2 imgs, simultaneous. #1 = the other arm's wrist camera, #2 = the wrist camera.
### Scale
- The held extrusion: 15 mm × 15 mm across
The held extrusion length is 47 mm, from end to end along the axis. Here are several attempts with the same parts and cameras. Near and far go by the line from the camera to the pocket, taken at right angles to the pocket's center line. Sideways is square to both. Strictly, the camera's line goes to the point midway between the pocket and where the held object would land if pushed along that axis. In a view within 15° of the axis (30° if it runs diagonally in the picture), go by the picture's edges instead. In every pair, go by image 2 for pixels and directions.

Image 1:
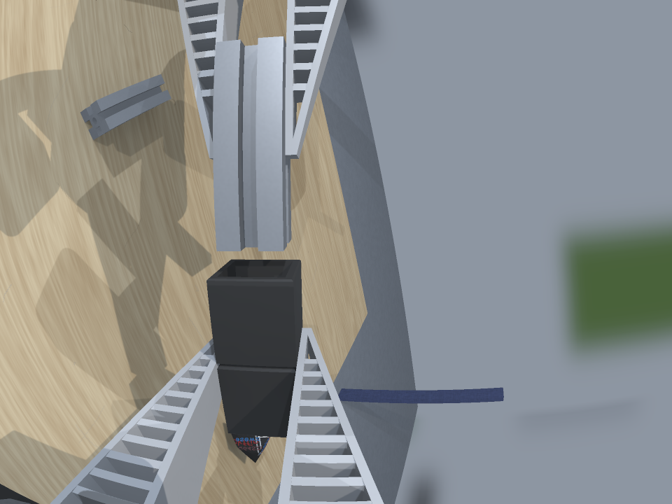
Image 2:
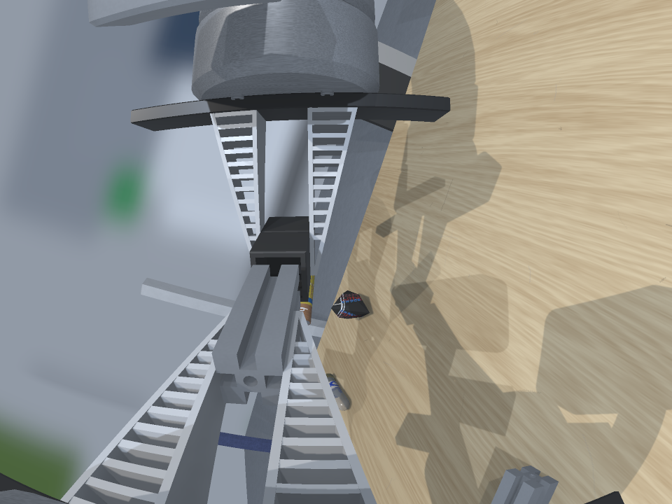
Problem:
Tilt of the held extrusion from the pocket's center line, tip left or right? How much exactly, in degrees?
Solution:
0.0°
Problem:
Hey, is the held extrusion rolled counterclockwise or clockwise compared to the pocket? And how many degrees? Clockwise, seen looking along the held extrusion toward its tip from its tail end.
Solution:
0.0°
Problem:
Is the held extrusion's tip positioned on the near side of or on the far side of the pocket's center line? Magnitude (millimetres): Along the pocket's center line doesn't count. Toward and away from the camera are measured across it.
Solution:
0.0 mm
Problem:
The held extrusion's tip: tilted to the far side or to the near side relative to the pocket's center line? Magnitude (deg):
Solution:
0.0°
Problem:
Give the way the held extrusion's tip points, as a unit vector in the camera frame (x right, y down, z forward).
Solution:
[-0.01, -0.37, 0.93]

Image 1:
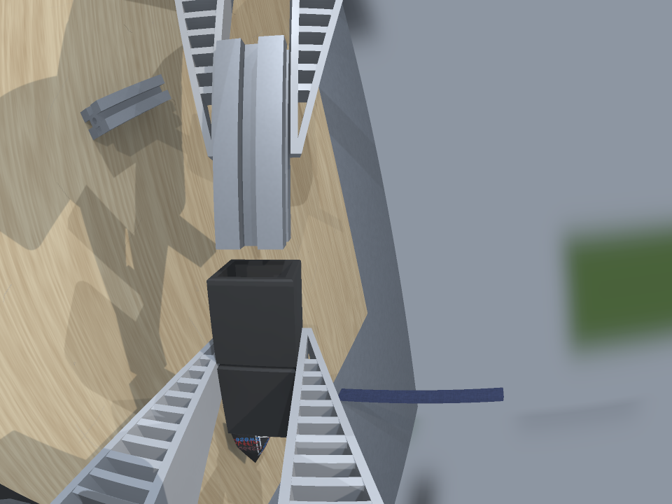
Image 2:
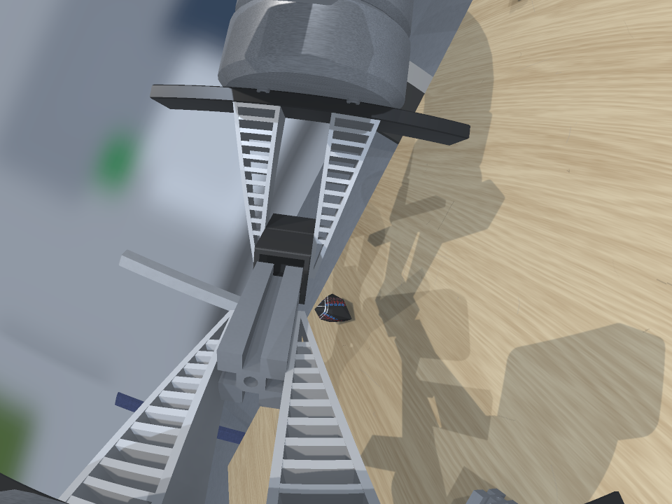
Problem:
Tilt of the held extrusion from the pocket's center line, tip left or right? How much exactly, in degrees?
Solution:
0.1° right
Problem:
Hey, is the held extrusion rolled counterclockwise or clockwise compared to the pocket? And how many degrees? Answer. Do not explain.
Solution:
0.0°
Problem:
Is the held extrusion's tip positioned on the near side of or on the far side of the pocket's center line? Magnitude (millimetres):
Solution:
0.1 mm to the near side
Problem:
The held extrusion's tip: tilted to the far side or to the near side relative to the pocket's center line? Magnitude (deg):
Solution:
0.3° to the near side
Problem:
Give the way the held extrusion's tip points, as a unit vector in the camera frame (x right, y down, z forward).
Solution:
[0.00, -0.38, 0.93]

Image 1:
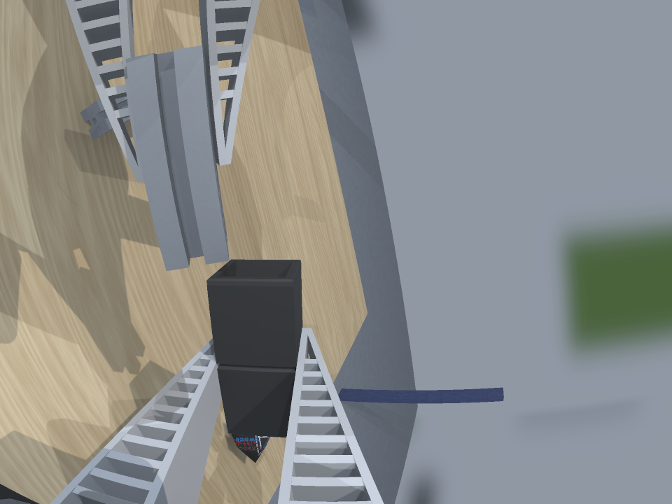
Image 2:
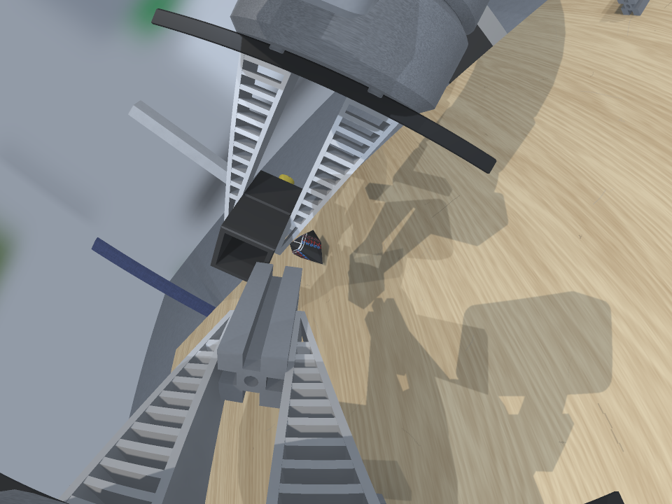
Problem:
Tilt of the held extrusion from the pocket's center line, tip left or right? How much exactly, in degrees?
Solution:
0.6° left
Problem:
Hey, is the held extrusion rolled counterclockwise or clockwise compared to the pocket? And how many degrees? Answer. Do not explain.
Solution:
17.0° counterclockwise
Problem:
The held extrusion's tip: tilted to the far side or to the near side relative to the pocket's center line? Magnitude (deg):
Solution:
17.9° to the far side
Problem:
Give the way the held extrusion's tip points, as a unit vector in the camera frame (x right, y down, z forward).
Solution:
[-0.01, -0.37, 0.93]
